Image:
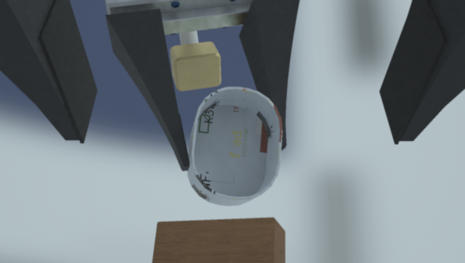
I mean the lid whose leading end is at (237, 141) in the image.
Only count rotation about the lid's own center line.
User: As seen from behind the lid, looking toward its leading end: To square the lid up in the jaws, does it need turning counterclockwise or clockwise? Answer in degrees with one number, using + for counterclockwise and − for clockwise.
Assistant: -18
